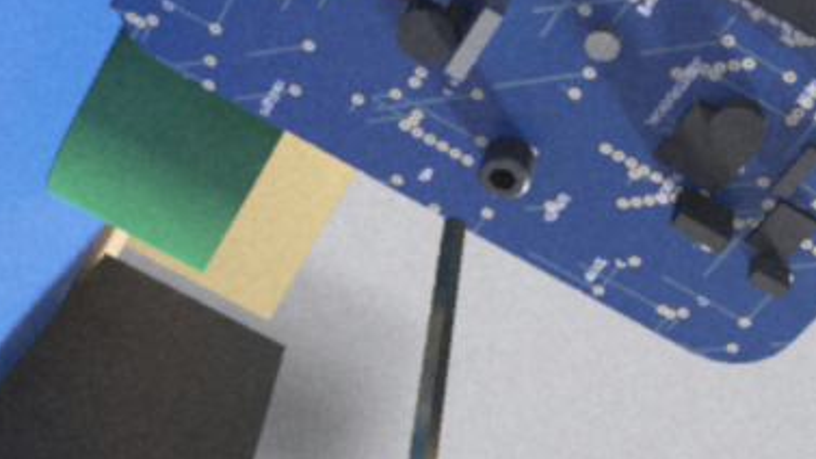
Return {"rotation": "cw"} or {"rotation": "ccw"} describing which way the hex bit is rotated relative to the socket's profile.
{"rotation": "ccw"}
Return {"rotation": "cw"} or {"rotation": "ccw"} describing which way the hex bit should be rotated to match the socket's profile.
{"rotation": "cw"}
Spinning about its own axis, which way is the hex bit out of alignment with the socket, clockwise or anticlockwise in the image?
It's out anticlockwise.
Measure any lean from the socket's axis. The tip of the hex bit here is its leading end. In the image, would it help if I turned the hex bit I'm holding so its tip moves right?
Yes
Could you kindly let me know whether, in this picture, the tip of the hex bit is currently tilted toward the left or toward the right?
The tip is tilted toward the left.
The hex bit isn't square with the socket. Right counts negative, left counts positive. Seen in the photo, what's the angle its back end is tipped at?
-8°
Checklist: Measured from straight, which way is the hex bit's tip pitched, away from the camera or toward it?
The tip is pitched 5° away from the camera.
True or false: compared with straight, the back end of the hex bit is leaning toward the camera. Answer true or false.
true
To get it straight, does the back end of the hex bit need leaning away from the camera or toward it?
Away from the camera
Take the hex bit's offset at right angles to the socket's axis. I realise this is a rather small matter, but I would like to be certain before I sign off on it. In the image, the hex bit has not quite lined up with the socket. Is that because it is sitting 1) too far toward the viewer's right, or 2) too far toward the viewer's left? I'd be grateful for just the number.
2
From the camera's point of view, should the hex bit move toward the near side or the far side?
Toward the near side.
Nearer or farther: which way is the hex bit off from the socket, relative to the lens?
Farther
